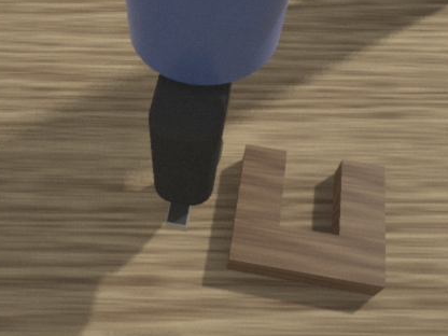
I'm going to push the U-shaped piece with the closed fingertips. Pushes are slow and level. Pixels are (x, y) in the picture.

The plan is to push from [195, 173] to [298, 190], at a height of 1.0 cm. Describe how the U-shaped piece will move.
It slides, and turns clockwise by about 20° (seen from above).
